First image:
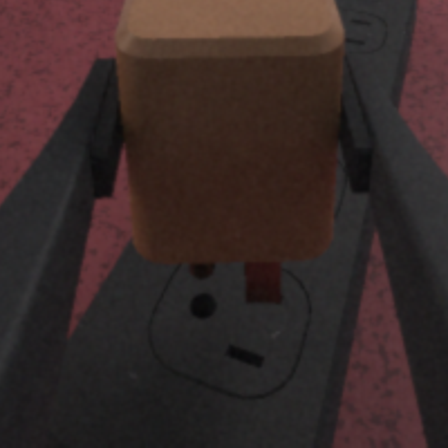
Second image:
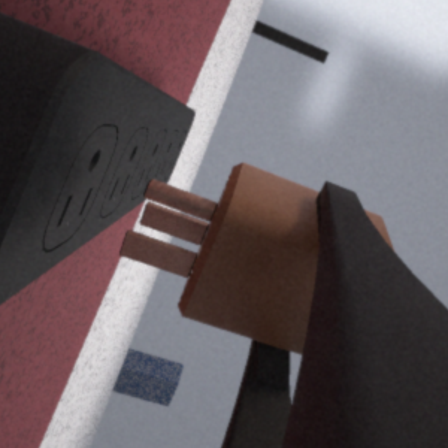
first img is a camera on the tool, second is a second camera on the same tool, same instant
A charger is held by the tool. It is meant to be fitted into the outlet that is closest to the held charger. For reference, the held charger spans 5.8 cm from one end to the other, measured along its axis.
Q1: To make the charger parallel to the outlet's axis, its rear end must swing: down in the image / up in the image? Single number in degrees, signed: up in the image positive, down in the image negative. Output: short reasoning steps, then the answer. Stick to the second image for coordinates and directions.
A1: Tip at x=139, y=208
30 mm back along its center line: x=260, y=252
If it were straight, that would be at x=261, y=251
The difference has a component of 0.8 px down in the image
At about 4.29 px/mm, that's 0.8 / 4.29 = 0.2 mm
Its rear end leans asin(0.2 / 30) = 0° that way
=> 0
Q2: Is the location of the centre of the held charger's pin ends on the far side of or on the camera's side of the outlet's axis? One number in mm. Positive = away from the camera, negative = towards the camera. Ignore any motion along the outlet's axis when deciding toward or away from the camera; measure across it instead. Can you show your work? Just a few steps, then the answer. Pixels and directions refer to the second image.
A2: The second image: tip at x=139, y=208, outlet at x=84, y=185
The first image: tip at x=233, y=269, outlet at x=230, y=315
Let g be the gap along the axis, d the offset away from the second image's camera, and s the offset downward in the second image
s ≈ 0.9 mm
In the second image it looks 12.7 mm out along the axis: 0.97 g + 0.25 d = 12.7
In the first image it looks 0.7 mm across the axis (right is positive): 0.58 d + 0.82 s = 0.7
Solving: g = 13.1 mm, d = -0.1 mm
=> -0.1
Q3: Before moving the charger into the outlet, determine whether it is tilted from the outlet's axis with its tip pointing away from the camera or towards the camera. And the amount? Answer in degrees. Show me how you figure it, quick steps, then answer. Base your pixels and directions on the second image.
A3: If it were straight, the charger would be seen about 82° from end-on
It's seen about 82° from end-on
Its rear end leans 82 - 82 = 0°
=> 0°
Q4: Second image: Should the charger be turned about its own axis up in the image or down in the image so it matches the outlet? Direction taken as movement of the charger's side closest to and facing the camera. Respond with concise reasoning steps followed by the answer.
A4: Across its tip, its midline runs from x=130, y=236 to x=149, y=179
Matched to the outlet, that would run from x=125, y=242 to x=153, y=175
So it's rolled about 21° down in the image
=> Up
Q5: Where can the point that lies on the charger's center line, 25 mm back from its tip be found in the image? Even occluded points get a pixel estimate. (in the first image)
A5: x=231, y=164
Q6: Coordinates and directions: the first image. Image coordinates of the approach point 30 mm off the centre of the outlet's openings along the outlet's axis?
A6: x=228, y=197
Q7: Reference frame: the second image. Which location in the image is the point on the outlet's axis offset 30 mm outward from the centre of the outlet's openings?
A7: x=210, y=229
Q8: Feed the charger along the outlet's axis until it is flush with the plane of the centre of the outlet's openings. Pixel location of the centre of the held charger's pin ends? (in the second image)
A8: x=82, y=188
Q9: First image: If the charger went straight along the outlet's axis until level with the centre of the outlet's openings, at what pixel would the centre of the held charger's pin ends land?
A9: x=234, y=318
